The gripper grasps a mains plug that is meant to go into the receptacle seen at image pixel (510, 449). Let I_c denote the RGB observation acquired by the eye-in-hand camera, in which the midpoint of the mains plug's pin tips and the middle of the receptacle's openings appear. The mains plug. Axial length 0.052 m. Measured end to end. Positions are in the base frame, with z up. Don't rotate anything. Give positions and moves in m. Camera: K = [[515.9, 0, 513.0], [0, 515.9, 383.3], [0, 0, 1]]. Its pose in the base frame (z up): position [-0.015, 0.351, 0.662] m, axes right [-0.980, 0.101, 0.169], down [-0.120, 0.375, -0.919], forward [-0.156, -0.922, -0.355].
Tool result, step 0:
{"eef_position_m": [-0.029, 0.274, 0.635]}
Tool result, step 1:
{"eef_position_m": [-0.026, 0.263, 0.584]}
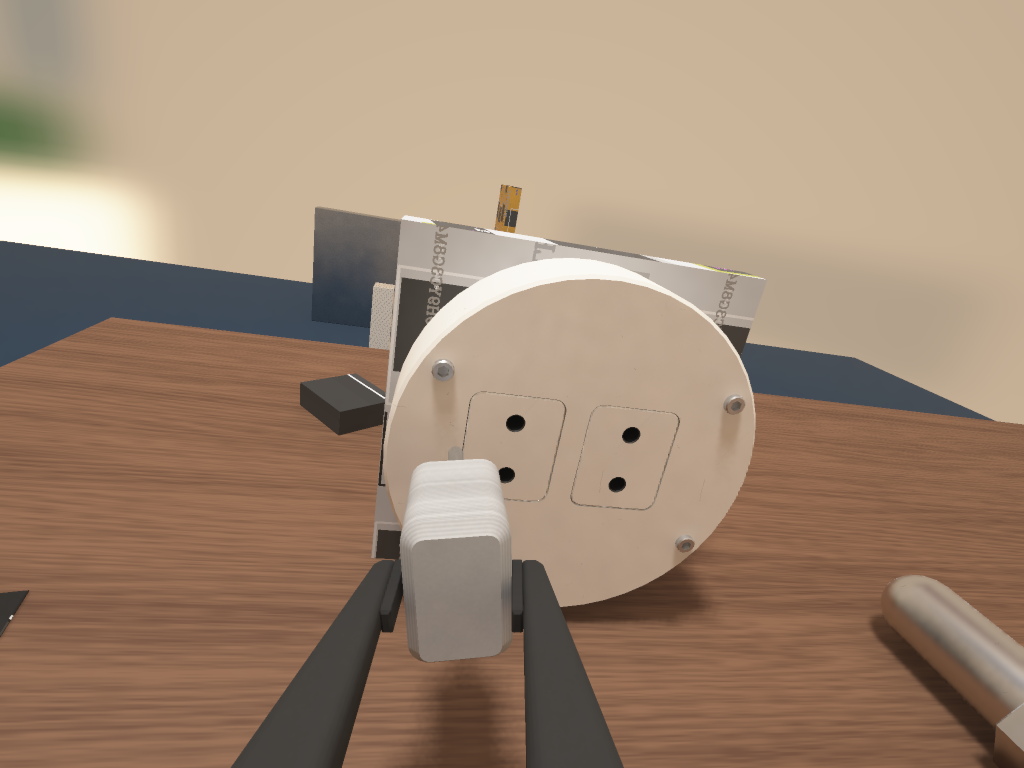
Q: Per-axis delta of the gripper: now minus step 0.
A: [0.003, -0.011, -0.051]
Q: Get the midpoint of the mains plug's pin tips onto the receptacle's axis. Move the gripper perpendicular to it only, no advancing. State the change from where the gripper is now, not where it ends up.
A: [-0.017, 0.000, 0.005]
